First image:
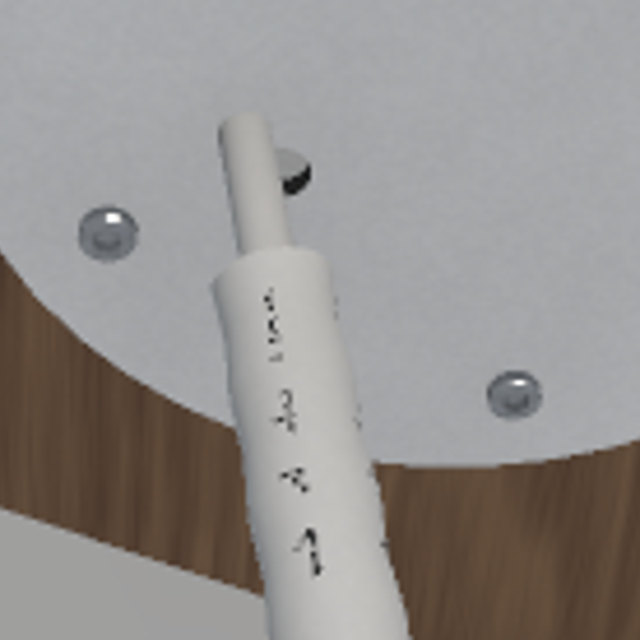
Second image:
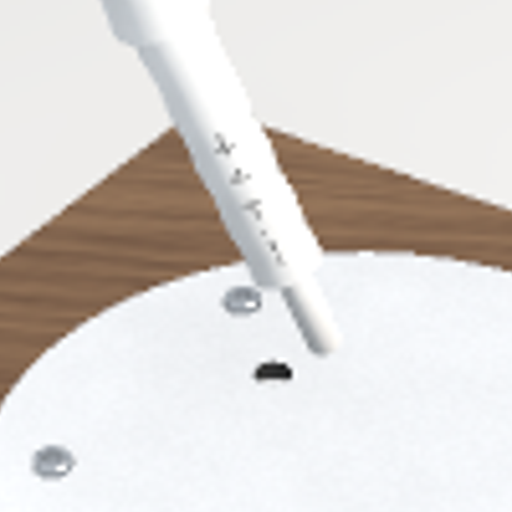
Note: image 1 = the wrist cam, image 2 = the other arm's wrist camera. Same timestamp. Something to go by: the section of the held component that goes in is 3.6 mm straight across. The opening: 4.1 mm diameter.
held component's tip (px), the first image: (243,128)
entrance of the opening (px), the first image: (282,173)
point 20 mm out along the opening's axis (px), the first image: (288,365)
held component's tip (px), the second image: (326,344)
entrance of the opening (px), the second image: (273,373)
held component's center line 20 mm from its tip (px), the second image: (259,209)
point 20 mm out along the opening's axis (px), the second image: (270,216)
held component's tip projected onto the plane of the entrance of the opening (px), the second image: (326,361)
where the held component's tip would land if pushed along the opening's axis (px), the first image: (243,109)
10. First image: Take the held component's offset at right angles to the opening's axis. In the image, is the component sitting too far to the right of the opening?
No
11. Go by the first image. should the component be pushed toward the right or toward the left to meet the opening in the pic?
toward the right
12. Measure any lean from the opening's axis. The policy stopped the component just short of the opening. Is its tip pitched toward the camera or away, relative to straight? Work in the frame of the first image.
Its tip is pitched toward the camera.
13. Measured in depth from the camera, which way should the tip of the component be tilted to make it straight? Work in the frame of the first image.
Away from the camera
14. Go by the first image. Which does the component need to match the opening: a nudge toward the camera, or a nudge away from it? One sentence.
It needs a nudge away from the camera.
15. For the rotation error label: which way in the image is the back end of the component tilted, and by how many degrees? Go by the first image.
Right, 8.0°
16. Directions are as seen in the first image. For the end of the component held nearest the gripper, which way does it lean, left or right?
right
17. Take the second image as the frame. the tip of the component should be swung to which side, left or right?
left
